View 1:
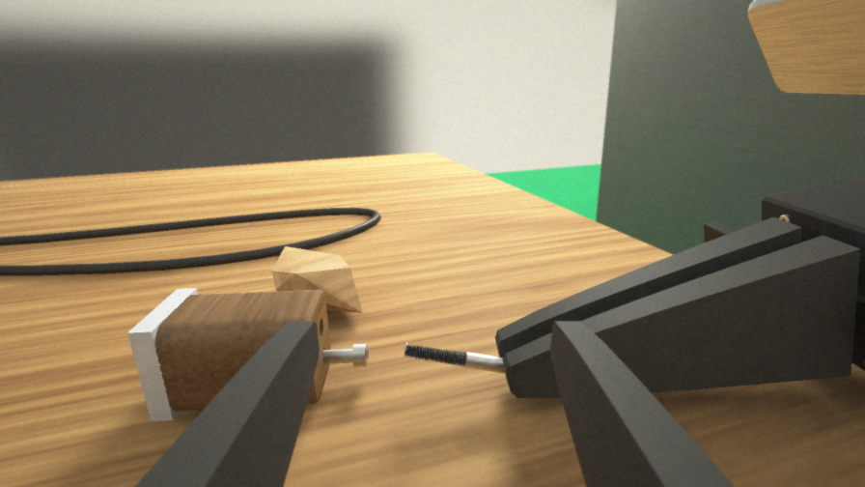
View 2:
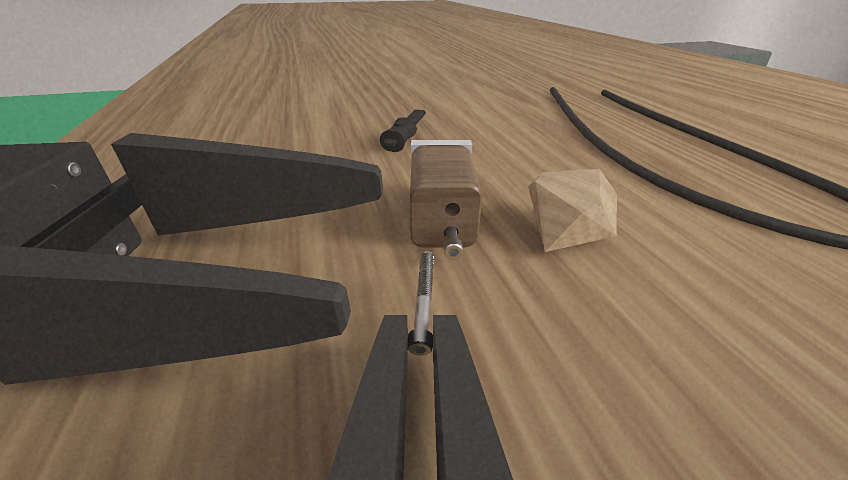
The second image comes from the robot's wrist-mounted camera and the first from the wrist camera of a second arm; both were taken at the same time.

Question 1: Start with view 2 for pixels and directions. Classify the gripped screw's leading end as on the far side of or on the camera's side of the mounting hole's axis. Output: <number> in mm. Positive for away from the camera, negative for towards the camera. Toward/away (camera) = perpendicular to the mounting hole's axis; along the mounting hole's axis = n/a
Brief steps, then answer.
View 2: leading end at (427, 255), mounting hole at (452, 209)
View 1: leading end at (404, 350), mounting hole at (321, 328)
Let g be the gap along the axis, d the offset away from view 2's camera, and s the offset to the right in view 2
s ≈ -11.0 mm
In view 2 it looks 15.4 mm out along the axis: 0.5 g + 0.87 d + 0.06 s = 15.4
In view 1 it looks 26.1 mm out along the axis: 0.98 g + 0.11 d + 0.17 s = 26.1
Solving: g = 28.3 mm, d = 2.2 mm
So: 2.2
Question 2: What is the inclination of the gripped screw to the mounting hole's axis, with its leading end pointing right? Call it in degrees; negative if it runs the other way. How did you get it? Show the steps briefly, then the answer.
Leading end at (427, 255)
30 mm back along its center line: (421, 325)
If it were straight, that would be at (429, 314)
The difference has a component of 8.9 px left
At about 3.25 px/mm, that's 8.9 / 3.25 = 2.7 mm
Its tail end leans asin(2.7 / 30) = 5° that way, so its leading end points right
So: 5
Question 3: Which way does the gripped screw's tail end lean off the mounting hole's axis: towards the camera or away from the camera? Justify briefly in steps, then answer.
Leading end at (427, 255)
30 mm back along its center line: (421, 325)
If it were straight, that would be at (429, 314)
The difference has a component of 12.5 px away from the camera
At about 2.36 px/mm, that's 12.5 / 2.36 = 5.3 mm
Its tail end leans asin(5.3 / 30) = 10° that way, so its leading end points towards the camera
So: Away
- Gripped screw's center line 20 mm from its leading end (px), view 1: (465, 359)
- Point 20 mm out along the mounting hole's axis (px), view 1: (380, 325)
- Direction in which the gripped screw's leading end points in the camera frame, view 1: [-0.99, -0.16, -0.03]
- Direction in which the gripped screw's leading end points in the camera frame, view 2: [0.07, -0.70, 0.71]
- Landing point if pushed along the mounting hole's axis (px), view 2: (426, 216)
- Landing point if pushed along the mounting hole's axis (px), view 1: (316, 354)
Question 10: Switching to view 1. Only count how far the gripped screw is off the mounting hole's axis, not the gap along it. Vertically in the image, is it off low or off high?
Low
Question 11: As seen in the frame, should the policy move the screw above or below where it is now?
Above
